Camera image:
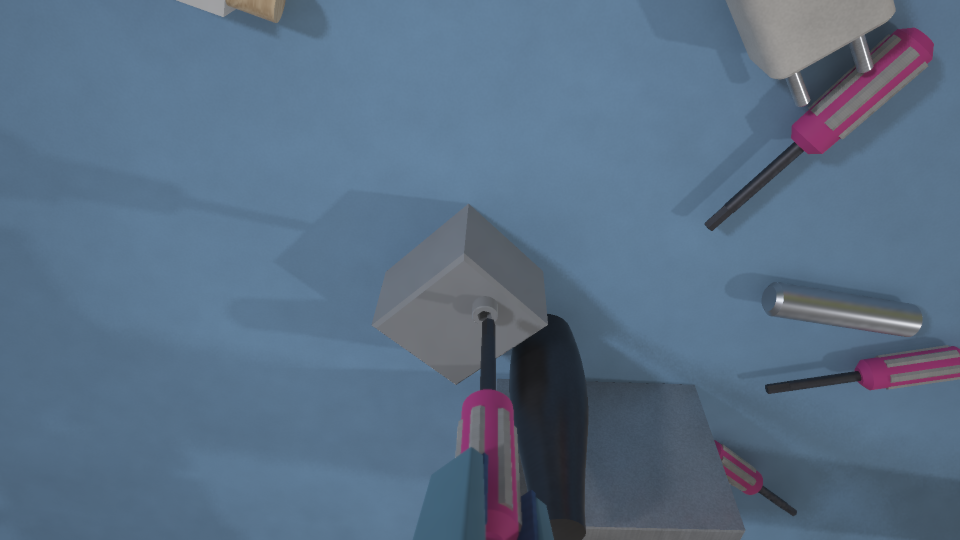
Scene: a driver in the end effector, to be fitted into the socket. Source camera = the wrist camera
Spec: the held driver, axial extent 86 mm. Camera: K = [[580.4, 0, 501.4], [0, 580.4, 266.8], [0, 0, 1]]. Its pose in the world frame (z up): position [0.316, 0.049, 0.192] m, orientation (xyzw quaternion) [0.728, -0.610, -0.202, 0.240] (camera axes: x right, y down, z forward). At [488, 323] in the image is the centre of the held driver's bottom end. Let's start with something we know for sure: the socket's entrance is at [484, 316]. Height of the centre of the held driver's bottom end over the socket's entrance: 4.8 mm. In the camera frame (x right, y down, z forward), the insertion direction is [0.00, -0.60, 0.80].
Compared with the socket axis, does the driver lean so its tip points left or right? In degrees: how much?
Left, 0.4°
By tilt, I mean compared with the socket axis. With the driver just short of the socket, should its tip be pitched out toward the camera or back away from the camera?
Out toward the camera
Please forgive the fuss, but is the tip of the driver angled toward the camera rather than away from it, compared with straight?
No
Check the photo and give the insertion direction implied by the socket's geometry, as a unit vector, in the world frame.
[0.00, 0.00, -1.00]
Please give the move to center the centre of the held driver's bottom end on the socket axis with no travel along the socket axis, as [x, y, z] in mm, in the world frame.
[-1.5, 1.3, 0.0]
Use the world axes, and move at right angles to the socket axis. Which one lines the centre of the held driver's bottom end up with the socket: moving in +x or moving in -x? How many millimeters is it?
-x, 1 mm
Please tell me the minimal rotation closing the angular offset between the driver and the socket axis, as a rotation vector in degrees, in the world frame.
[1, -10, 0]
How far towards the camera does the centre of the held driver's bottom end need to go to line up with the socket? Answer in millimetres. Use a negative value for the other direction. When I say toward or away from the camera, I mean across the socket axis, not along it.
-1
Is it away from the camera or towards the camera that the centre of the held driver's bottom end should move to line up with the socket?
Away
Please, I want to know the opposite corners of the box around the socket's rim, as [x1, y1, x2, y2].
[477, 311, 491, 321]
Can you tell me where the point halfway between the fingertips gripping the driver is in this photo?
[489, 486]
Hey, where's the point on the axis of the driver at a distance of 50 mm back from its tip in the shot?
[487, 425]
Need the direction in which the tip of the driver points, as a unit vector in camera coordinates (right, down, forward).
[-0.01, -0.45, 0.89]
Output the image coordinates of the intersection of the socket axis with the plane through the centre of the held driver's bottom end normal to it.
[484, 325]
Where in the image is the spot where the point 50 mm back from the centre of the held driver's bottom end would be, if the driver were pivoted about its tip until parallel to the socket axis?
[485, 447]
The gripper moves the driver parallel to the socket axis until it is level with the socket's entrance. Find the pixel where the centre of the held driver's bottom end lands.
[489, 313]
